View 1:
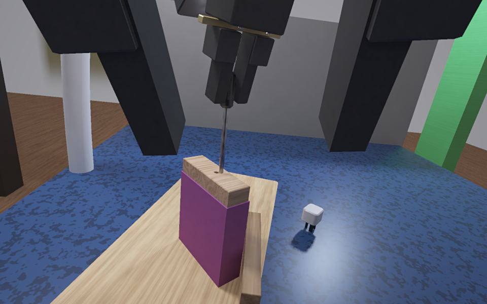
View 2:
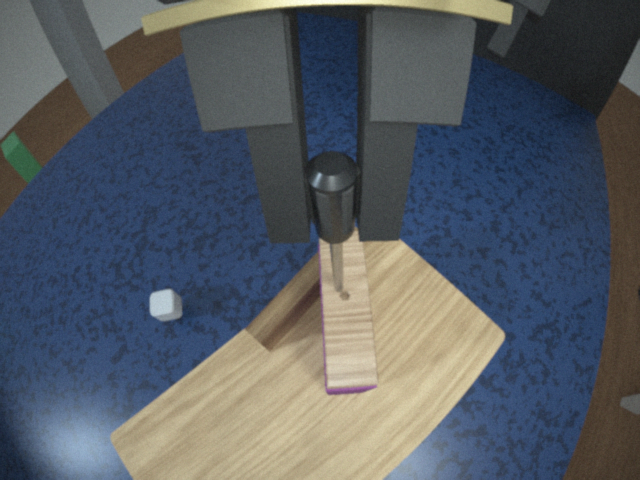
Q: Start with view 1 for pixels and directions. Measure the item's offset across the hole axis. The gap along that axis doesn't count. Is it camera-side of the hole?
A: Yes.

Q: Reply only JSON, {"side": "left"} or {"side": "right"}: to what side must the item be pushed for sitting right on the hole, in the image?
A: {"side": "left"}

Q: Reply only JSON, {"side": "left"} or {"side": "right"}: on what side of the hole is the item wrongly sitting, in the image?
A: {"side": "right"}

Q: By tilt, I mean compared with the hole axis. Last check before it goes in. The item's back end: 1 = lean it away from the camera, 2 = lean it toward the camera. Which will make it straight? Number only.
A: 2
